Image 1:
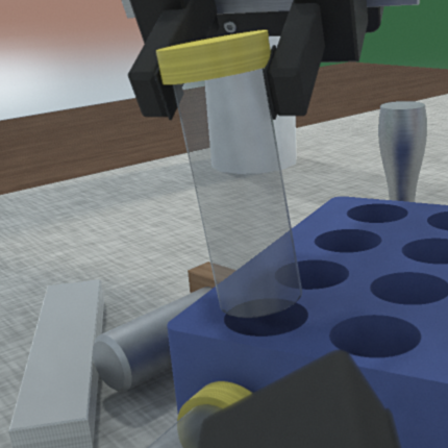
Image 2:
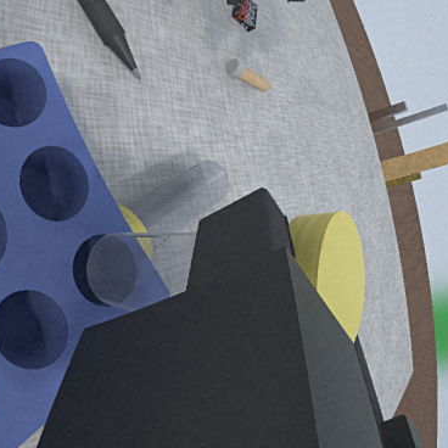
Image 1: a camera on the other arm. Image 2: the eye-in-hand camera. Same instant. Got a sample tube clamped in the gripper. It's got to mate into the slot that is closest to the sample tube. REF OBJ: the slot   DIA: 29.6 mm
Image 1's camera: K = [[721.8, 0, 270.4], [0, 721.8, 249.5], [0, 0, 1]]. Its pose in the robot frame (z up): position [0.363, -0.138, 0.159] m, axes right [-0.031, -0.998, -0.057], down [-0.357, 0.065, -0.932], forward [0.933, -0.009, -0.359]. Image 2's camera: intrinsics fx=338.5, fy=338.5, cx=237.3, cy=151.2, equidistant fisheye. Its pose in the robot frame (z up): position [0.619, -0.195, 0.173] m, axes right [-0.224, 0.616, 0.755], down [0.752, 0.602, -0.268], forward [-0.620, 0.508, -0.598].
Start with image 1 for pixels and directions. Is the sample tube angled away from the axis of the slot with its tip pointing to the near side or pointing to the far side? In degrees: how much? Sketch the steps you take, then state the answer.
Tip at [261, 301]
50 mm back along its center line: [234, 160]
If it were straight, that would be at [251, 159]
The difference has a component of 1.5 px to the far side
At about 0.75 px/mm, that's 1.5 / 0.75 = 2.0 mm
Its back end leans asin(2.0 / 50) = 2° that way, so its tip points to the near side
Final answer: 2 degrees to the near side

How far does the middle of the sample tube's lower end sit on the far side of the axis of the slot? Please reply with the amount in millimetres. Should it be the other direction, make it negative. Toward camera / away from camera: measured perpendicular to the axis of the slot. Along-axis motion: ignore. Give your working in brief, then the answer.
Image 1: tip at [261, 301], slot at [266, 316]
Image 2: tip at [117, 269], slot at [106, 270]
Let g be the gap along the axis, d the offset away from image 1's camera, and s the offset to the right in image 1
s ≈ -1.2 mm
In image 1 it looks 5.4 mm out along the axis: 0.9 g + 0.44 d = 5.4
In image 2 it looks -0.5 mm across the axis (down is positive): 0.9 d - 0.43 s = -0.5
Solving: g = 6.6 mm, d = -1.1 mm
Final answer: -1.1

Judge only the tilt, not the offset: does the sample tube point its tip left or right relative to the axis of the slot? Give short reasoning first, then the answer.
Tip at [261, 301]
50 mm back along its center line: [234, 160]
If it were straight, that would be at [251, 159]
The difference has a component of 17.3 px left
At about 3.11 px/mm, that's 17.3 / 3.11 = 5.6 mm
Its back end leans asin(5.6 / 50) = 6° that way, so its tip points right
Final answer: Right

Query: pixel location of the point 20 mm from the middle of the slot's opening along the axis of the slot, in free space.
[262, 263]

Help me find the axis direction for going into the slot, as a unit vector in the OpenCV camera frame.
[0.06, 0.93, 0.36]

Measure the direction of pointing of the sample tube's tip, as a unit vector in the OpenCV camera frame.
[0.17, 0.93, 0.32]

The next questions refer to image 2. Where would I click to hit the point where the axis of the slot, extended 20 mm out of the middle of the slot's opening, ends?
[131, 270]

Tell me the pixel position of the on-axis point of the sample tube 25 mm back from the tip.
[159, 275]

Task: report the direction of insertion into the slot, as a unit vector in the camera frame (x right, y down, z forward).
[-0.76, 0.27, 0.60]

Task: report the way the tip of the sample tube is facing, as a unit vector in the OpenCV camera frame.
[-0.81, 0.17, 0.56]

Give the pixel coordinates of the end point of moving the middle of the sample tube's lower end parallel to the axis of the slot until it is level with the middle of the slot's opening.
[109, 269]

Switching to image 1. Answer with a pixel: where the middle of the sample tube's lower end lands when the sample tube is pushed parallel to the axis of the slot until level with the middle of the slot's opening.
[262, 318]
